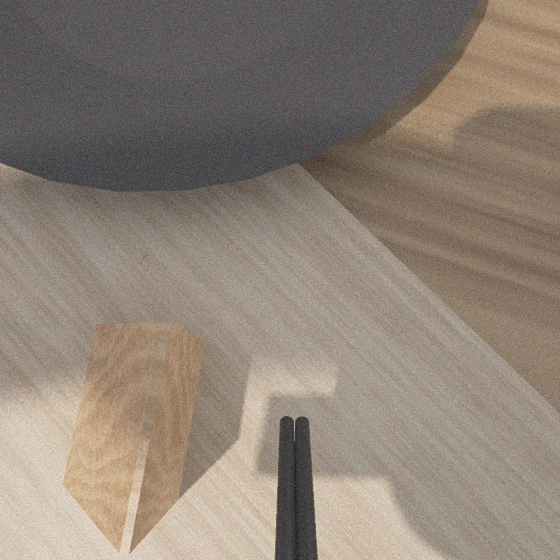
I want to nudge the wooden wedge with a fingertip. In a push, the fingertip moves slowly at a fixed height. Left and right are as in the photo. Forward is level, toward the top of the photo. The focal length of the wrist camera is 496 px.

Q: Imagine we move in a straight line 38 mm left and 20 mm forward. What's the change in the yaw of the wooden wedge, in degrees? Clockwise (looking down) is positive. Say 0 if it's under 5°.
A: -17

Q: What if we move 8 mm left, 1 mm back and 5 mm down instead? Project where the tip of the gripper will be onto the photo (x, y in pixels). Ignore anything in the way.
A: (258, 451)

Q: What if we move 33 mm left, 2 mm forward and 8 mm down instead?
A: (158, 435)

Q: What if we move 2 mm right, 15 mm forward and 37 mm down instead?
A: (298, 382)
